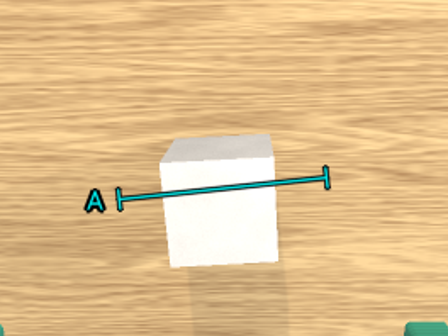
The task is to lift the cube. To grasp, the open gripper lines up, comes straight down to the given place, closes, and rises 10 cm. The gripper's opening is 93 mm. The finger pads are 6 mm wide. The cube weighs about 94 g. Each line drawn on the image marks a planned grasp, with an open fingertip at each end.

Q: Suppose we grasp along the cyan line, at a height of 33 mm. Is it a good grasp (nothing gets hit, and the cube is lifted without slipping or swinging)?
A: Yes
